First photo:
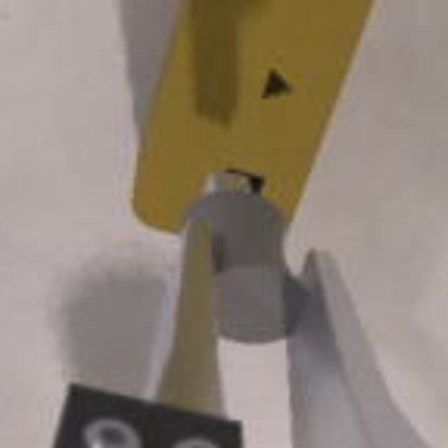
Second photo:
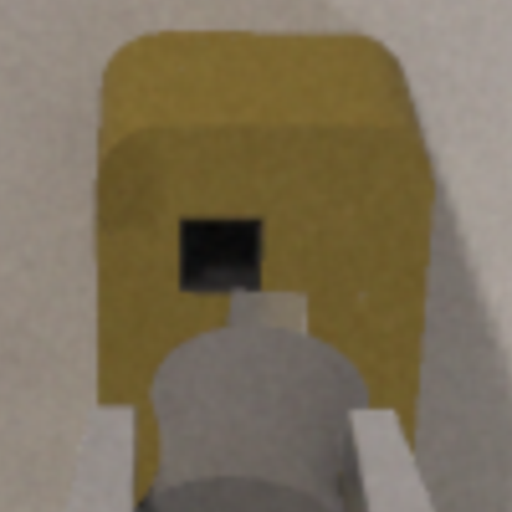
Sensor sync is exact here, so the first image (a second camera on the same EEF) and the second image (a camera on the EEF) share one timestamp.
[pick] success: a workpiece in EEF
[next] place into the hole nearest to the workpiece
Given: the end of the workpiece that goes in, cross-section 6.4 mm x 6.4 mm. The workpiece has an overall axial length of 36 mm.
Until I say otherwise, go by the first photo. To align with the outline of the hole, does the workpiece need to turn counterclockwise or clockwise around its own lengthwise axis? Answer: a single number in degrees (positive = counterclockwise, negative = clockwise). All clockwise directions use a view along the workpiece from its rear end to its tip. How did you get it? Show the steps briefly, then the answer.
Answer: Across its tip, its midline runs from (206, 184) to (241, 191)
Matched to the hole, that would run from (206, 184) to (241, 191)
So it's rolled about 0°
Final answer: 0

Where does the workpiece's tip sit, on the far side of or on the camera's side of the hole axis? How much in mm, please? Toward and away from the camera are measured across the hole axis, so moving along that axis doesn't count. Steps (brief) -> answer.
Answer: The first photo: tip at (223, 187), hole at (240, 190)
The second photo: tip at (269, 323), hole at (220, 255)
Let g be the gap along the axis, d the offset away from the first photo's camera, and s the offset to the right in the first photo
s ≈ -2.9 mm
In the first photo it looks -0.5 mm out along the axis: 0.46 g + 0.89 d + 0.01 s = -0.5
In the second photo it looks 6.1 mm out along the axis: 0.43 g - 0.87 d + 0.22 s = 6.1
Solving: g = 7.1 mm, d = -4.2 mm
Final answer: Camera's side, 4.2 mm

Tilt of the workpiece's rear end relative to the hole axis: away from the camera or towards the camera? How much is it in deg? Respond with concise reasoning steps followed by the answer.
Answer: If it were straight, the workpiece would be seen about 27° from end-on
It's seen about 29° from end-on
Its rear end leans 29 - 27 = 2° away from the camera, so its tip points towards the camera
Final answer: Away, 2°

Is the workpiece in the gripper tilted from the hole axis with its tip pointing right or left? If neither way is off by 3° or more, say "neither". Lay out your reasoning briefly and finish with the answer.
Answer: Tip at (223, 187)
30 mm back along its center line: (247, 283)
If it were straight, that would be at (226, 280)
The difference has a component of 21.7 px right
At about 6.73 px/mm, that's 21.7 / 6.73 = 3.2 mm
Its rear end leans asin(3.2 / 30) = 6° that way, so its tip points left
Final answer: Left
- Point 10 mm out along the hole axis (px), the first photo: (241, 216)
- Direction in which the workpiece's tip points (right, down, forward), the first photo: [-0.10, -0.51, 0.85]
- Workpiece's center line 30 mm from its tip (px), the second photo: (244, 511)
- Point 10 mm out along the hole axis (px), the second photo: (224, 307)
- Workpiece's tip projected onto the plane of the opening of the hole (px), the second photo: (265, 286)
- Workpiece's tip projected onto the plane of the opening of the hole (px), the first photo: (223, 169)
